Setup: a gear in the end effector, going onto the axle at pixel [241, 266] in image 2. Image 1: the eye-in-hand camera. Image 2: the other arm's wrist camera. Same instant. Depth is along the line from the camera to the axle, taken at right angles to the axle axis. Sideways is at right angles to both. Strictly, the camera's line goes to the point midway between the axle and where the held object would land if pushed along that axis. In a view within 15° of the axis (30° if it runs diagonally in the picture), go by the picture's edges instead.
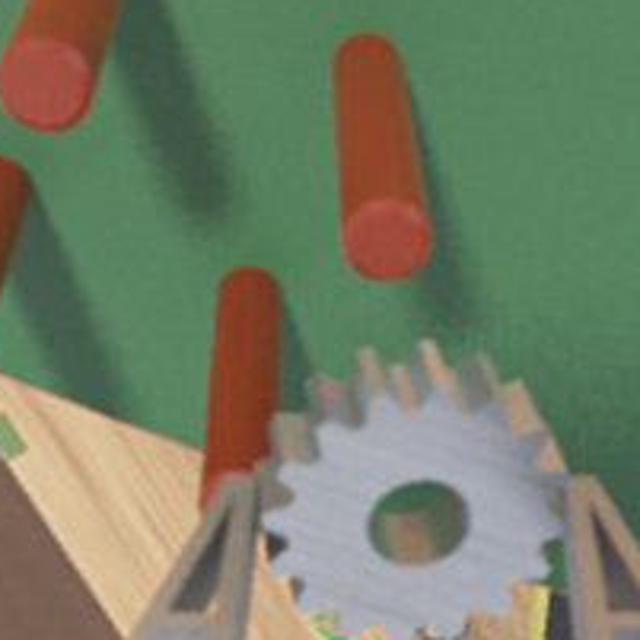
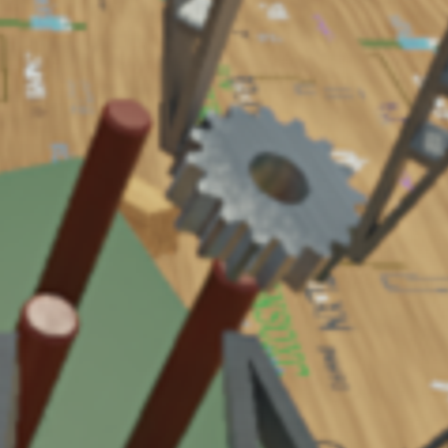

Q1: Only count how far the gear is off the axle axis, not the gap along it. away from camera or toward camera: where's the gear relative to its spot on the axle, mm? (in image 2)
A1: toward camera, 13.0 mm

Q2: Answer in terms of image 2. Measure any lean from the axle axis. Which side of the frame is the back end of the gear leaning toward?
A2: Right

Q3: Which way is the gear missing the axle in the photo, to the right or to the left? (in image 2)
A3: It's missing it to the left.

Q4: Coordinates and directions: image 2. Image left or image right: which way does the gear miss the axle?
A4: Image left

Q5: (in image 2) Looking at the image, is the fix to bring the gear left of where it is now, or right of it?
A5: The fix is to bring it right.
